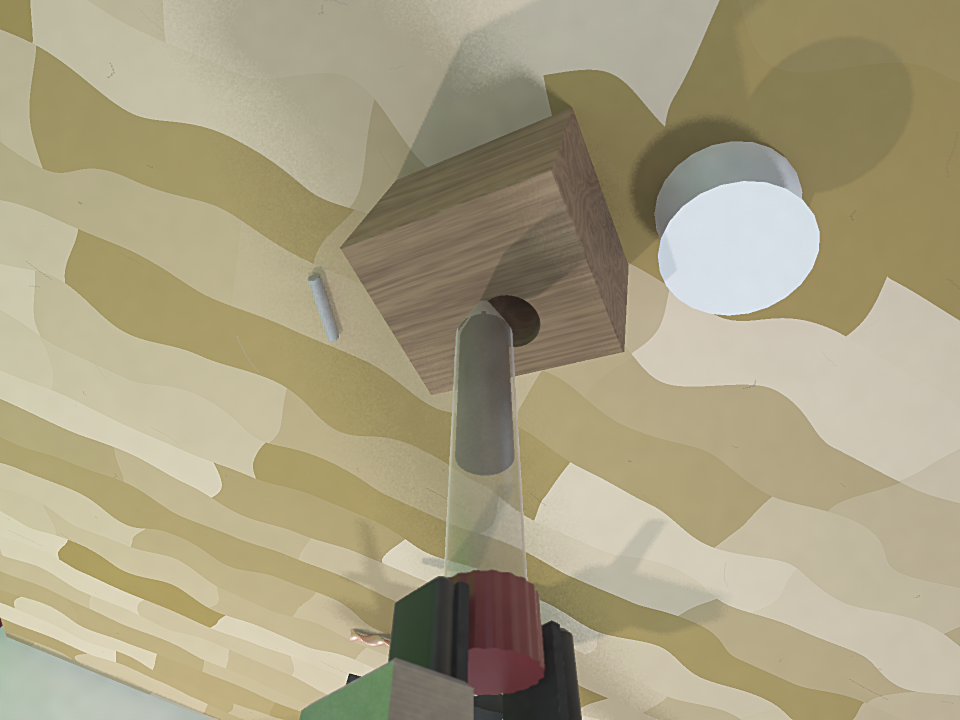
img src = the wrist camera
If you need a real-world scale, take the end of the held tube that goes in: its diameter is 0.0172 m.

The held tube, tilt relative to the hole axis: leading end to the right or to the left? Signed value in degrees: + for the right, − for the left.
-13

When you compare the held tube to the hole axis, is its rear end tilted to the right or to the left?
Right

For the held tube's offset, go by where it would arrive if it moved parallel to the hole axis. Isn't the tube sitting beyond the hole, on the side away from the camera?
No

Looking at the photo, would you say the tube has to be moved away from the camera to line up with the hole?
Yes

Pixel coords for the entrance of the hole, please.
(509, 321)

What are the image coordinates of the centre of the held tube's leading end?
(483, 305)

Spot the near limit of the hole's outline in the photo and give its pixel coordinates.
(518, 297)

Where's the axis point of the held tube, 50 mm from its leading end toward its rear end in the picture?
(484, 420)

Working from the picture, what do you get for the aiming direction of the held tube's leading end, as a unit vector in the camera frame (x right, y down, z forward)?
[0.01, -0.66, 0.75]

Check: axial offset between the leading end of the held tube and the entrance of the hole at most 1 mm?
Yes

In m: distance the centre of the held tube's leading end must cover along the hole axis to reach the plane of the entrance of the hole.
0.0006 m

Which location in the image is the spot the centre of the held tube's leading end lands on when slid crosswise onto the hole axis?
(508, 323)

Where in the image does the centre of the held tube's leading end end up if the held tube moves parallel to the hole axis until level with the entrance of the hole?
(484, 304)
